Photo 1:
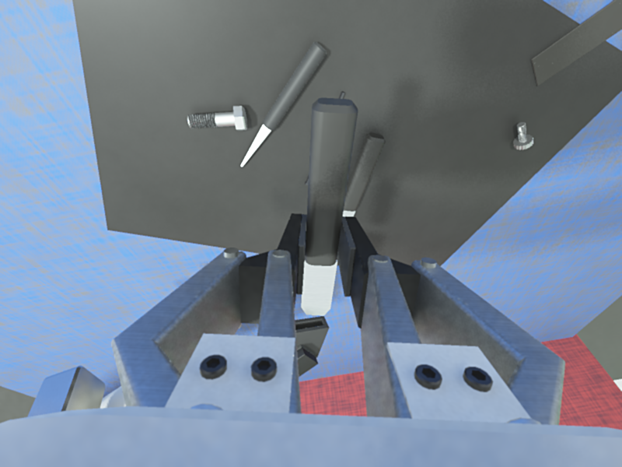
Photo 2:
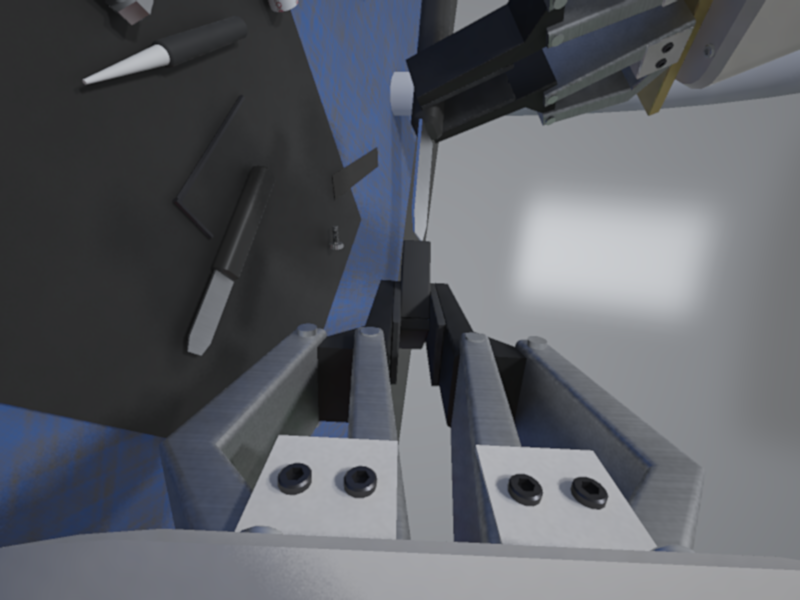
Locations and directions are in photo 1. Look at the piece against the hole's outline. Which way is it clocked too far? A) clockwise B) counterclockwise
A
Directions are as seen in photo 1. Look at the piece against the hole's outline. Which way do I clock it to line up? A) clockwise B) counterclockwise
B
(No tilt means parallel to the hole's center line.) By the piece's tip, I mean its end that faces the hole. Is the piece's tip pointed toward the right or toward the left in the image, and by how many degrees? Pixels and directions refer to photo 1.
Toward the right, 8°
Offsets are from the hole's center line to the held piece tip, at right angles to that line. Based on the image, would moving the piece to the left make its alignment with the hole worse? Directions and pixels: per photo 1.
No
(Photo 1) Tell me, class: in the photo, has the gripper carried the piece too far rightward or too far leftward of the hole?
It has carried it too far rightward.
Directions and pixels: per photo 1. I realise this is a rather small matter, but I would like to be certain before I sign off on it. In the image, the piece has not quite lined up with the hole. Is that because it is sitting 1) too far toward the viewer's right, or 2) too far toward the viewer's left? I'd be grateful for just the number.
1
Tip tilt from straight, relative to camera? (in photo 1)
8° away from the camera.
